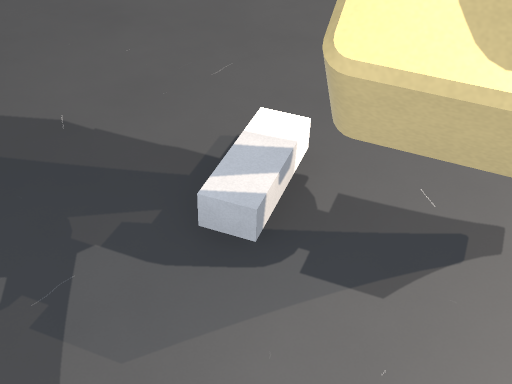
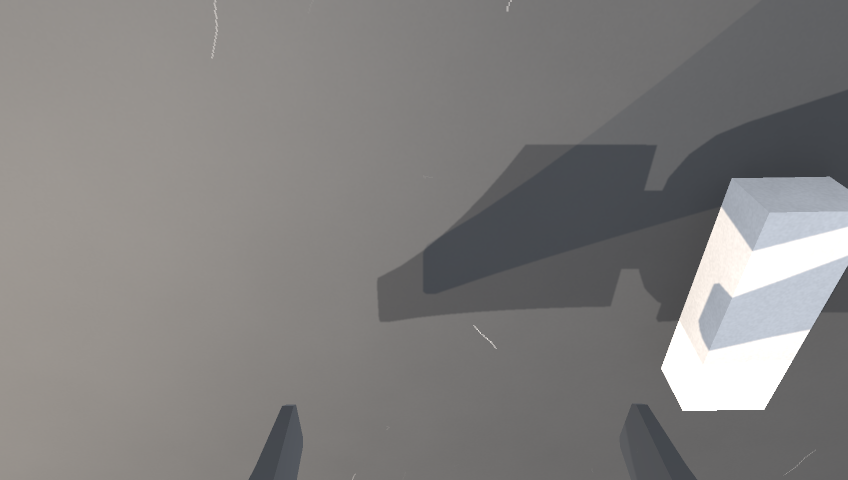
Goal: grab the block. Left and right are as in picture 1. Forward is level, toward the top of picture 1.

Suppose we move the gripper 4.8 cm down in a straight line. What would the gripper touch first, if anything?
The table
